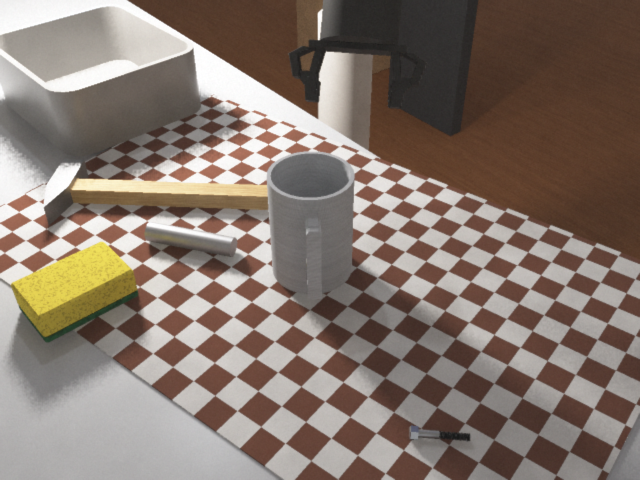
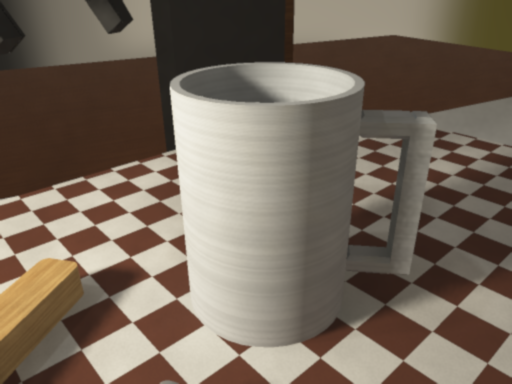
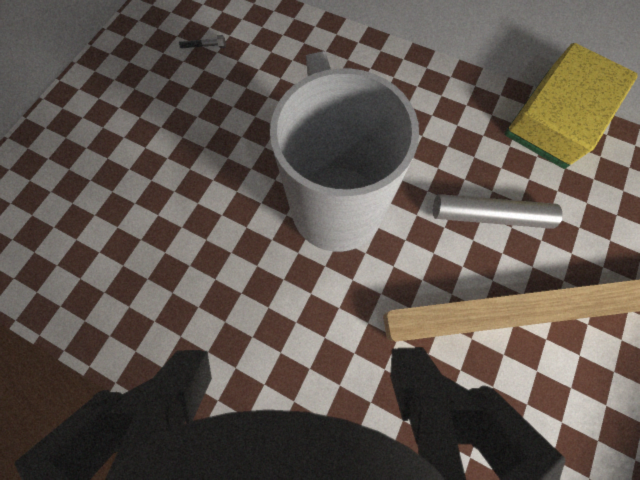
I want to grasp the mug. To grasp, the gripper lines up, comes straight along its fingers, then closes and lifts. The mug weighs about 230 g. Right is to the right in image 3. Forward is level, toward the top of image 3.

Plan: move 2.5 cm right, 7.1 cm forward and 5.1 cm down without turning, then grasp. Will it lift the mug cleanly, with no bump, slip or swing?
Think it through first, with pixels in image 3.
Open fingertips: [294, 226] and [408, 224]
Their height above the table: 6.4 cm
Way in: clear.
The fingers overlap it by 0.7 cm from their tips.
They only catch its edge, so the first finger pushes it aside.
Answer: No.

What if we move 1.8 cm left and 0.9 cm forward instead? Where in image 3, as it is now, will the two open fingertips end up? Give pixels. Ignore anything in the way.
[166, 339] and [342, 337]

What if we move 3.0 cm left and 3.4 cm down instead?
[173, 357] and [313, 355]
